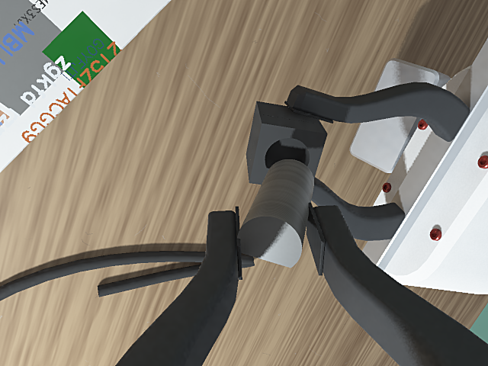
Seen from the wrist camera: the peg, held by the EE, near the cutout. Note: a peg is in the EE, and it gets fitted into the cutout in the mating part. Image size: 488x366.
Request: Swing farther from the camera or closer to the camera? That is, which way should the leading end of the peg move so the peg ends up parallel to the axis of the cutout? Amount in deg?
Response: closer, 9°

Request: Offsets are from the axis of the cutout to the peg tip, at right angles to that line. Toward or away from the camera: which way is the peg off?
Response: Away from the camera

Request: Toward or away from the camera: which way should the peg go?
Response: Toward the camera

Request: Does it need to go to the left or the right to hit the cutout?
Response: right

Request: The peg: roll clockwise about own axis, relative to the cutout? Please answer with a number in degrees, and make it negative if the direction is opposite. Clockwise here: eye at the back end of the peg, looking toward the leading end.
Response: 0

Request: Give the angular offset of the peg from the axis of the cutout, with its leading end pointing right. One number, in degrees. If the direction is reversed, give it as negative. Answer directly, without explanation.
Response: 14

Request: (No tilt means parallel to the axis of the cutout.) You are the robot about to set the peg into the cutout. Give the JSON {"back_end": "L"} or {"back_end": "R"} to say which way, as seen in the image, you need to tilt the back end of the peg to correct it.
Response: {"back_end": "R"}
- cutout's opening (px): [287, 159]
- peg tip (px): [289, 181]
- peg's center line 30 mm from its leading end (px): [272, 234]
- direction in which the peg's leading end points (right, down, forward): [0.24, -0.40, 0.88]
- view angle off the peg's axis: 25°
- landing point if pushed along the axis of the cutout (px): [283, 162]
